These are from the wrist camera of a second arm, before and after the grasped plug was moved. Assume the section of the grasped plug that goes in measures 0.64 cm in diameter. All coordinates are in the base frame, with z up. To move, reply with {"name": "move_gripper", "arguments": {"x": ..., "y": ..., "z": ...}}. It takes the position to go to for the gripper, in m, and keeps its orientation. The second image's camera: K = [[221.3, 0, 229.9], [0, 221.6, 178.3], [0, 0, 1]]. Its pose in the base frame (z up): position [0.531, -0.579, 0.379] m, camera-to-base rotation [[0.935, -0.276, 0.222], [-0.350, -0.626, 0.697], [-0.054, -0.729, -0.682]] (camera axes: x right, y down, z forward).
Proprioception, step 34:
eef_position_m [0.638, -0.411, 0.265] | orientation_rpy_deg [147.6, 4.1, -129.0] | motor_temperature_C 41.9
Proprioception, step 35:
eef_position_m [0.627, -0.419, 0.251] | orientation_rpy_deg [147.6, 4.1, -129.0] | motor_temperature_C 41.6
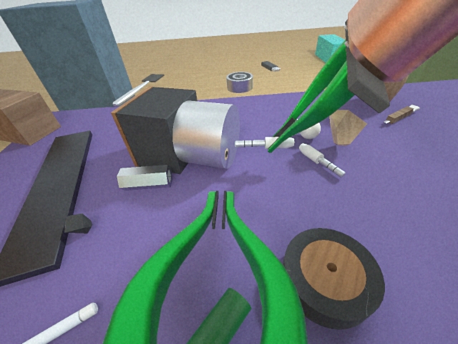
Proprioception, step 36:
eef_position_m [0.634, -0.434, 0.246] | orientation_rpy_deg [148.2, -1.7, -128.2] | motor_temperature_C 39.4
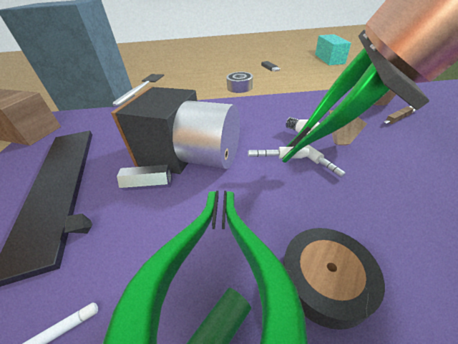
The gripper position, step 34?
[0.638, -0.411, 0.265]
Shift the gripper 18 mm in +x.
{"name": "move_gripper", "arguments": {"x": 0.652, "y": -0.434, "z": 0.246}}
